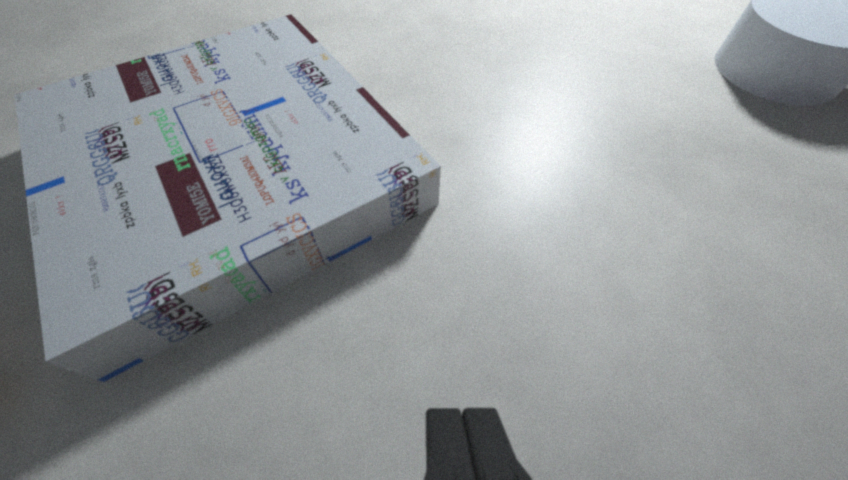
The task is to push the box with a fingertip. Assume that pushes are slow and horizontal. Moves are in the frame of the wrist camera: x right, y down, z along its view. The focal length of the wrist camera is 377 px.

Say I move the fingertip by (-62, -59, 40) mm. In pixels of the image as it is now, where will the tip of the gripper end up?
(278, 218)

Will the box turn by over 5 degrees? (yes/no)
no
